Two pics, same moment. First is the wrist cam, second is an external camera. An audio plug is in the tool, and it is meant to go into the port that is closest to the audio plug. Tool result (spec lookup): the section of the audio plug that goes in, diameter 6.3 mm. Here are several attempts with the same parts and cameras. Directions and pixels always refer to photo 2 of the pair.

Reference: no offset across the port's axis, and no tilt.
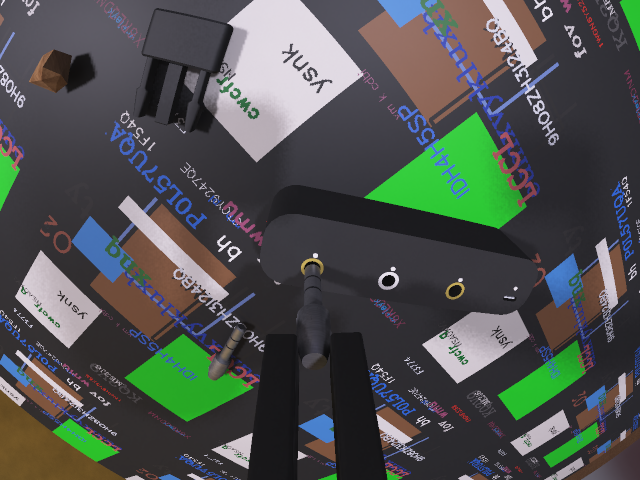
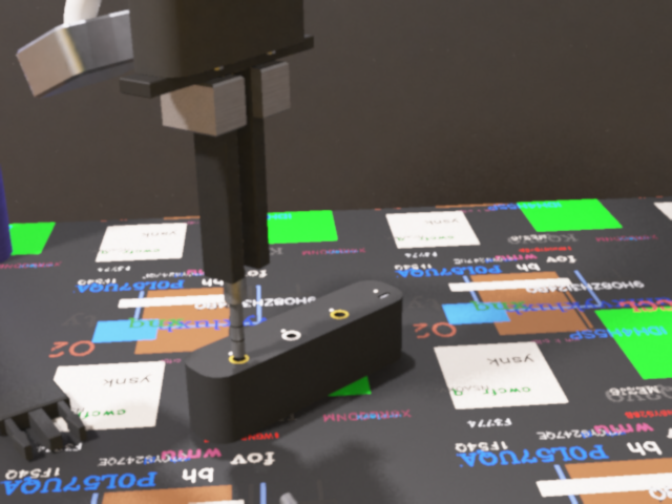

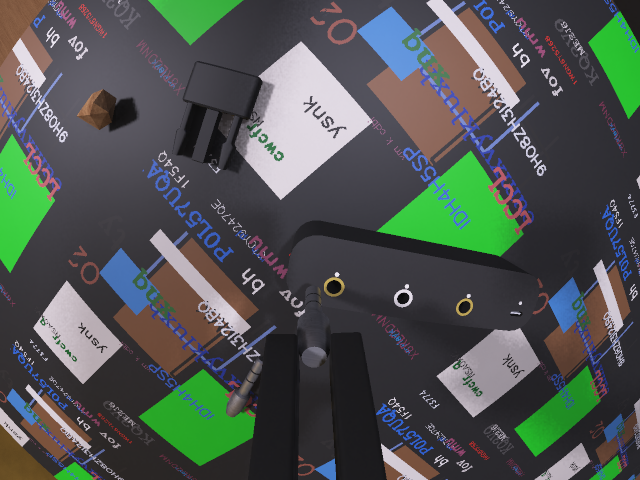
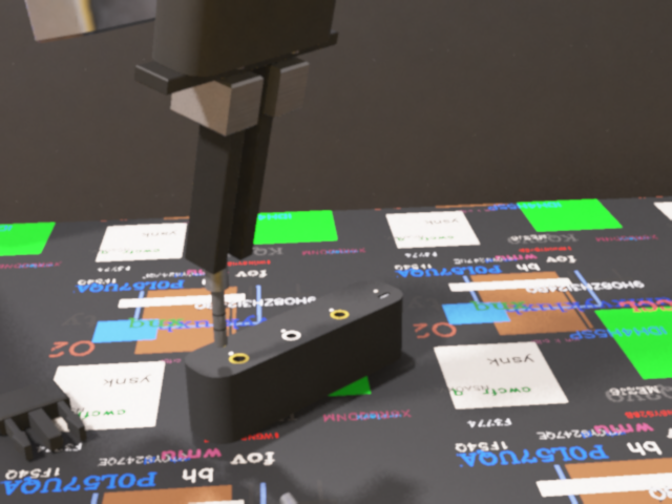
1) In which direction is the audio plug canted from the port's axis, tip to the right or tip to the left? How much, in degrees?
0 deg
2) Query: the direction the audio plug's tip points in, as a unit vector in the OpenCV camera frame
[0.01, 0.92, 0.40]
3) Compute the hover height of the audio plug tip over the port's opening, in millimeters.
11

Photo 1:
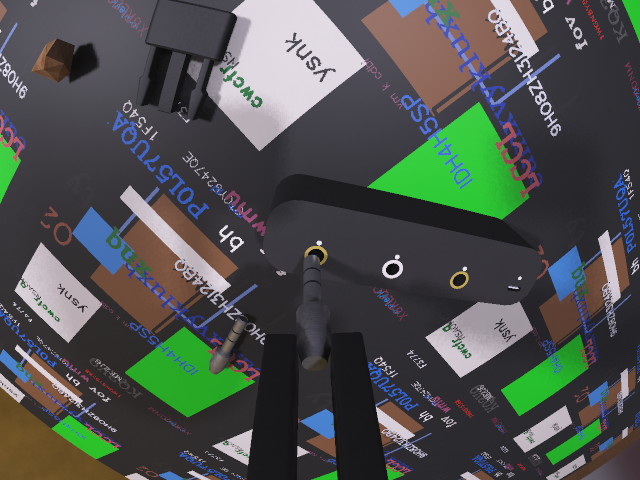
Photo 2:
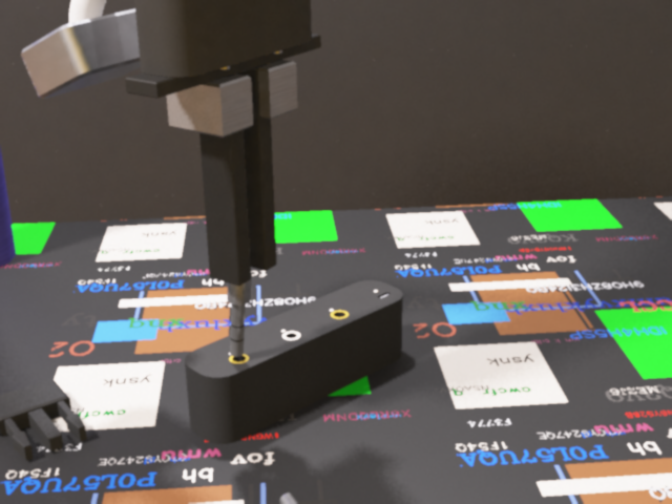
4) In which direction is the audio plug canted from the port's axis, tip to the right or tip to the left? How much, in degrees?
5 deg left
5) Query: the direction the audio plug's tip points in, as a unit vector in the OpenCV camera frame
[-0.08, 0.89, 0.45]
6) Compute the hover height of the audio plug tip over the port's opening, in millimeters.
3

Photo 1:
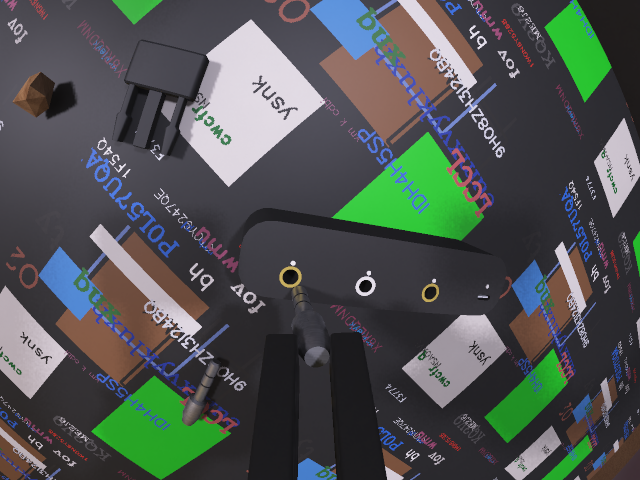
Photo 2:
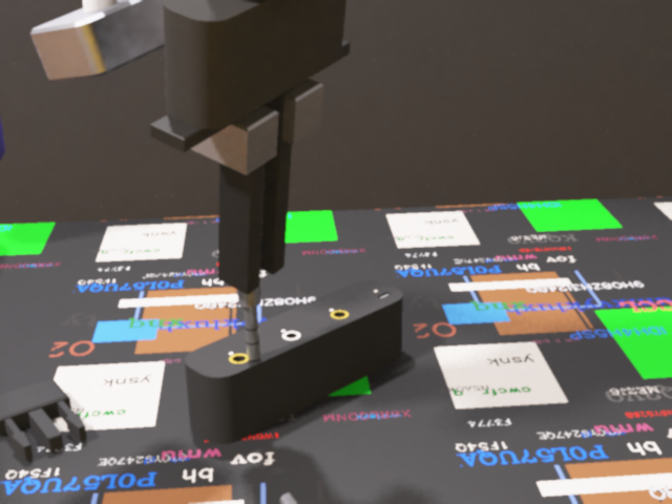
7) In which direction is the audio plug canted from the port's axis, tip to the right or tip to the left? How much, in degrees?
1 deg right
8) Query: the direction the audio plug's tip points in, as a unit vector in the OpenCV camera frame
[0.03, 0.91, 0.42]
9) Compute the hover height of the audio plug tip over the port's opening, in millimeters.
1

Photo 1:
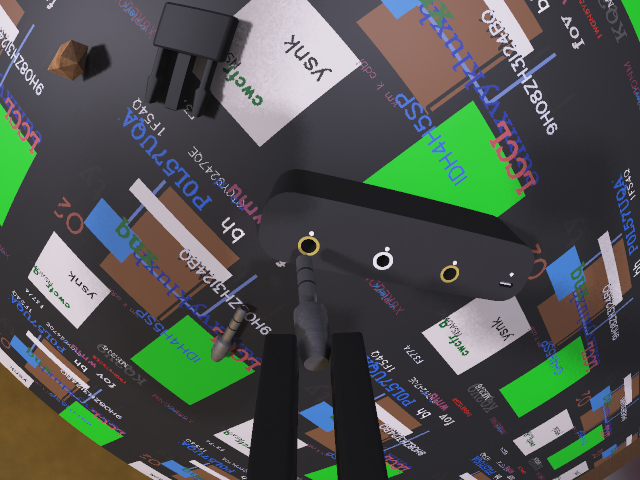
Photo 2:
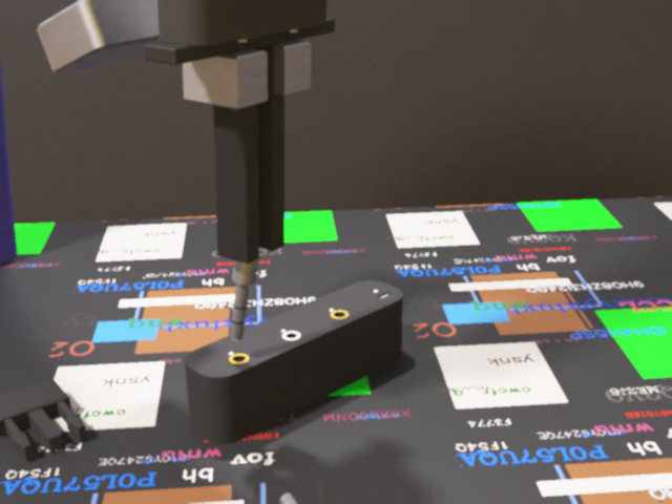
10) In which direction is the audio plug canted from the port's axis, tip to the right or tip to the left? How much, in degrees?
10 deg left
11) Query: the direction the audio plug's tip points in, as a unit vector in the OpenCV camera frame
[-0.15, 0.92, 0.36]
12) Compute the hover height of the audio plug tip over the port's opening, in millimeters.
11
